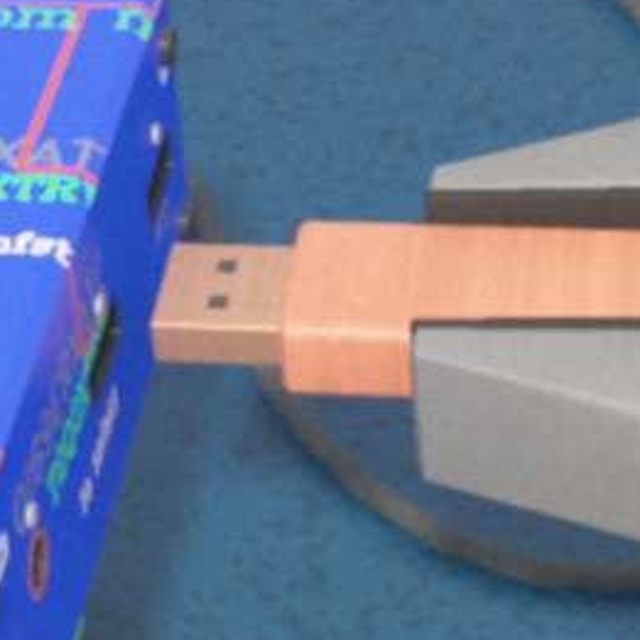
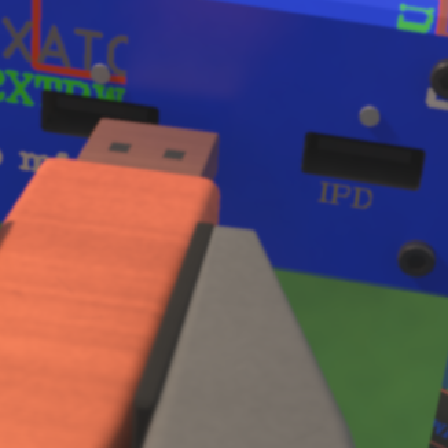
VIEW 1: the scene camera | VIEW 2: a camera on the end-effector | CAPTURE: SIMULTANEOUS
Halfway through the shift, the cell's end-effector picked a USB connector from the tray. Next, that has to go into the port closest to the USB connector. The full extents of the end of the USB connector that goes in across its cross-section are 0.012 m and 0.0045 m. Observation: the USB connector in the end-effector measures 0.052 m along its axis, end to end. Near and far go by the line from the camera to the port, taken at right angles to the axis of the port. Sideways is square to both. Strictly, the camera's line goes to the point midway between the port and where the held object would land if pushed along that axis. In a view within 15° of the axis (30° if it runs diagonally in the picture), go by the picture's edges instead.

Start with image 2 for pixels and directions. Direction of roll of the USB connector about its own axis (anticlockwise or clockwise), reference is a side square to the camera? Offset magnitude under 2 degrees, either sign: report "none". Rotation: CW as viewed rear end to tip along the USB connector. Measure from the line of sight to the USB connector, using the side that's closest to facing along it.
Anticlockwise
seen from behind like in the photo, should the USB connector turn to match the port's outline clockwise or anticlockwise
clockwise
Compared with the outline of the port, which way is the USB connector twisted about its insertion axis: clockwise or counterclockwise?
It's twisted counterclockwise.
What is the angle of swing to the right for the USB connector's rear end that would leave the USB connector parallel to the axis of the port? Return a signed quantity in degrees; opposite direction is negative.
0.0
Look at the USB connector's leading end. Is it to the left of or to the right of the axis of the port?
Right
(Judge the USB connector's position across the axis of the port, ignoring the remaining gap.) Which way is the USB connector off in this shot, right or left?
It's off to the right.
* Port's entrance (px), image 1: (105, 352)
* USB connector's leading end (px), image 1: (163, 301)
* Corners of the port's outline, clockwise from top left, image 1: (115, 288), (121, 331), (94, 418), (87, 374)
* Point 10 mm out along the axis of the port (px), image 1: (214, 356)
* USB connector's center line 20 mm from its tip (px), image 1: (380, 308)
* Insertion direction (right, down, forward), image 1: [-0.99, -0.04, 0.16]
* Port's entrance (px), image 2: (99, 119)
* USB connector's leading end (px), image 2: (159, 144)
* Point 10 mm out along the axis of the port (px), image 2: (72, 164)
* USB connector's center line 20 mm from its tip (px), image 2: (107, 250)
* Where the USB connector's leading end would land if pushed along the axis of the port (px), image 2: (168, 126)
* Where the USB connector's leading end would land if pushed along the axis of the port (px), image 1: (119, 300)
